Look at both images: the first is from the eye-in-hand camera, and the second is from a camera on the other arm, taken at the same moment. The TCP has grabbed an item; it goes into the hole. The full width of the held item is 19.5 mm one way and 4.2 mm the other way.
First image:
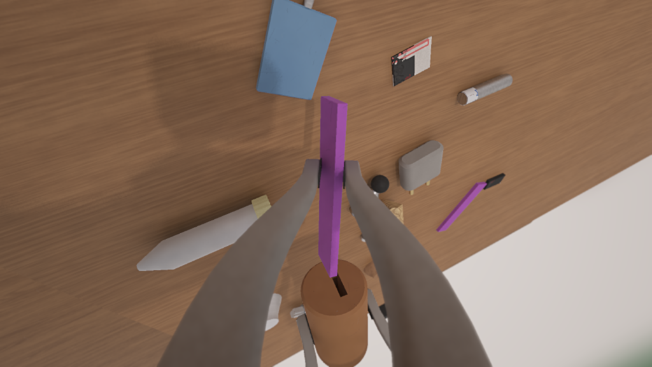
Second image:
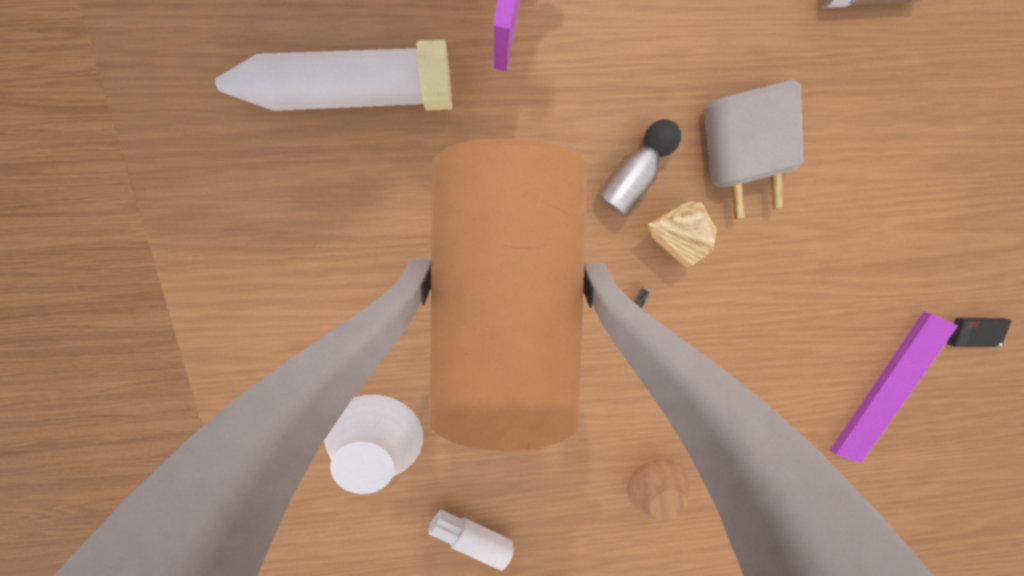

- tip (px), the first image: (327, 264)
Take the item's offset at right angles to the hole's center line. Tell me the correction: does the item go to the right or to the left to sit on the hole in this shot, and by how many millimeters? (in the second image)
To the right, 6.9 millimeters
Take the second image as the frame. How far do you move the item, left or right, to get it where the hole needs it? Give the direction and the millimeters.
6.9 mm right
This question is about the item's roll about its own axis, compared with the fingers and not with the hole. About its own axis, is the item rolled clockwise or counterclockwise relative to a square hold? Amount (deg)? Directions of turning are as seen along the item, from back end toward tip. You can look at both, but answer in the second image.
counterclockwise, 23°
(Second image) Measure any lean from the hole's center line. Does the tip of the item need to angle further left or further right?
Further right
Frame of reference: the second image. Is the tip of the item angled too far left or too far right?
Too far left
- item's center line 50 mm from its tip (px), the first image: (329, 190)
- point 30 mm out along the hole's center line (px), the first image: (334, 253)
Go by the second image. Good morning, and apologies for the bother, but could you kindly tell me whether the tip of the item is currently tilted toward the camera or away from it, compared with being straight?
Toward
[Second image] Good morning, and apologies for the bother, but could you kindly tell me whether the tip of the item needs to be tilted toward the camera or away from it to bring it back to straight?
Away
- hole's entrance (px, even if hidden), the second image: (521, 161)
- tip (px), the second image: (500, 50)
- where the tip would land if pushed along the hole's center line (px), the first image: (331, 293)
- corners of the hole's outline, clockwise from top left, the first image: (329, 272), (336, 269), (347, 294), (340, 297)
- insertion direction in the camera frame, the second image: [-0.02, 1.00, 0.05]
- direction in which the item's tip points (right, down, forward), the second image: [-0.18, 0.98, -0.04]
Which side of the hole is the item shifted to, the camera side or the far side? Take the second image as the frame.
The camera side, 5.1 mm.
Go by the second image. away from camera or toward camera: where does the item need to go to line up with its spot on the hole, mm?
away from camera, 5.1 mm
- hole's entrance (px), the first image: (338, 282)
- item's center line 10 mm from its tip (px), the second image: (507, 16)
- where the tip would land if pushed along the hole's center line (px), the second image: (498, 156)
